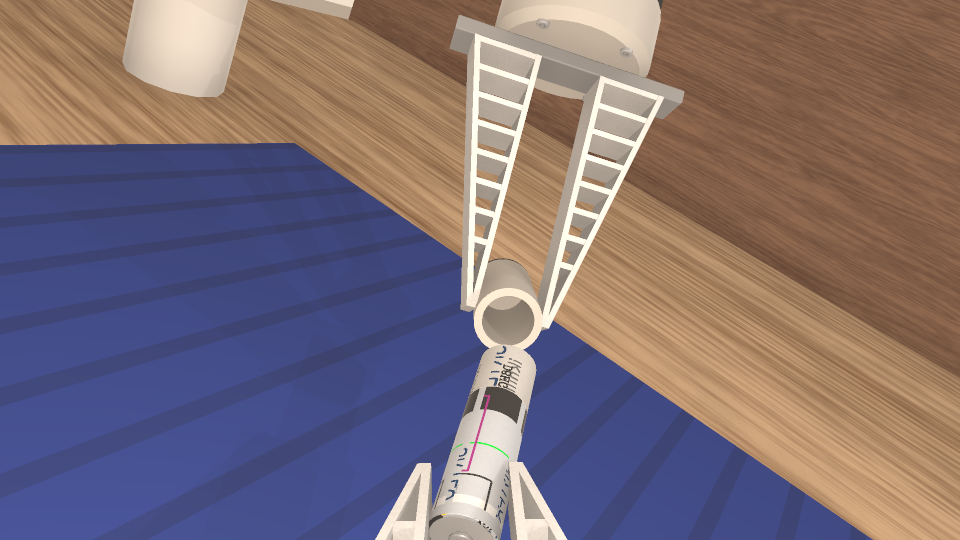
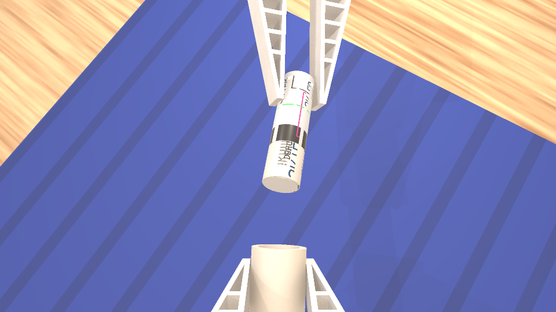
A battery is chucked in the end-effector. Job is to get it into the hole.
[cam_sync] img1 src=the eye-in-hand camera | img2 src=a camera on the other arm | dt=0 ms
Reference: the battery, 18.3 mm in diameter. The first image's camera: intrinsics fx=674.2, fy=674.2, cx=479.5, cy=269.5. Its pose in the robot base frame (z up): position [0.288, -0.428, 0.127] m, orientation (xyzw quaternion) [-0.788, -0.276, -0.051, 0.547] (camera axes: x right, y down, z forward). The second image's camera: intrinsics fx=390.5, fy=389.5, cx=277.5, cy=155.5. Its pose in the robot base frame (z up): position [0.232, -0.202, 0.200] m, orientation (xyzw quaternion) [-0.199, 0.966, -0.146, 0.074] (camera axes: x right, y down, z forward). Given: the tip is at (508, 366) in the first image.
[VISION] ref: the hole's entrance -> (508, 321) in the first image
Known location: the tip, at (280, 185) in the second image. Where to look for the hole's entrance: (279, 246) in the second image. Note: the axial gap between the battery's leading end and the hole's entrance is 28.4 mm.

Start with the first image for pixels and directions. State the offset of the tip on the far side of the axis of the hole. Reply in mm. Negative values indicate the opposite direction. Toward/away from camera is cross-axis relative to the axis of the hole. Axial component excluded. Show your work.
The first image: tip at (508, 366), hole at (508, 321)
The second image: tip at (280, 185), hole at (279, 246)
Let g be the gap along the axis, d the offset away from the first image's camera, and s the offset to the right in the first image
s ≈ -2.5 mm
In the first image it looks 14.3 mm out along the axis: 0.33 g + 0.94 d + 0.01 s = 14.3
In the second image it looks 28.8 mm out along the axis: 1.0 g + 0.08 d - 0.04 s = 28.8
Solving: g = 28.3 mm, d = 5.3 mm
Final answer: 5.3

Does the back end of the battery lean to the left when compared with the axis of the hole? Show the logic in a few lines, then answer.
Tip at (508, 366)
50 mm back along its center line: (474, 490)
If it were straight, that would be at (520, 443)
The difference has a component of 53.6 px to the left
At about 3.88 px/mm, that's 53.6 / 3.88 = 13.8 mm
Its back end leans asin(13.8 / 50) = 16° that way, so its tip points to the right
Final answer: Yes

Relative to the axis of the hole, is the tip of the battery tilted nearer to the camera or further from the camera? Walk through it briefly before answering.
Tip at (508, 366)
50 mm back along its center line: (474, 490)
If it were straight, that would be at (520, 443)
The difference has a component of 46.6 px further from the camera
At about 3.47 px/mm, that's 46.6 / 3.47 = 13.4 mm
Its back end leans asin(13.4 / 50) = 16° that way, so its tip points nearer to the camera
Final answer: Nearer

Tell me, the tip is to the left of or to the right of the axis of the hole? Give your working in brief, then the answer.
Tip at (508, 366), hole at (508, 321)
Gap along the axis ≈ 28.4 mm
Pushed straight in, it lands at (503, 335)
Its miss has a component of 6.8 px to the left
Scale that way ≈ 2.75 px/mm
Offset = 6.8 / 2.75 = 2.5 mm
Final answer: Left
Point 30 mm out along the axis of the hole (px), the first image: (513, 351)
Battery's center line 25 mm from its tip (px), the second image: (288, 141)
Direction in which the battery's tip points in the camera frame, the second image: [-0.16, 0.86, -0.48]
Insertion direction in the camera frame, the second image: [-0.04, 0.99, -0.13]
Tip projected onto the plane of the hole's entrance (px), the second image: (278, 245)

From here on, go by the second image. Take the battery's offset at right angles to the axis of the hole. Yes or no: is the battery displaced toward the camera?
No

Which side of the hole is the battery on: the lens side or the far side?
the far side

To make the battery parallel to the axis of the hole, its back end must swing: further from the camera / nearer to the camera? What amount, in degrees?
22° nearer

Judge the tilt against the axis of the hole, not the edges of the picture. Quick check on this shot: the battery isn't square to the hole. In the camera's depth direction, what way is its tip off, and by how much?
Toward the camera, 22°
